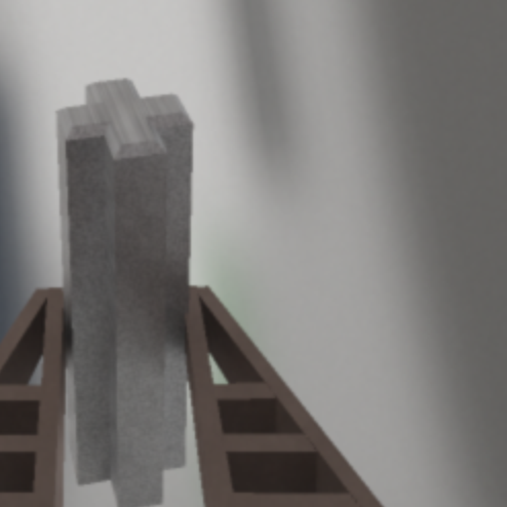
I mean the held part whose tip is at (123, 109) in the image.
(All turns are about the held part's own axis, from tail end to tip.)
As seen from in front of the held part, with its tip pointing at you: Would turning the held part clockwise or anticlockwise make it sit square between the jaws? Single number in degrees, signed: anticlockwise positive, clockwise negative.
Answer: -12
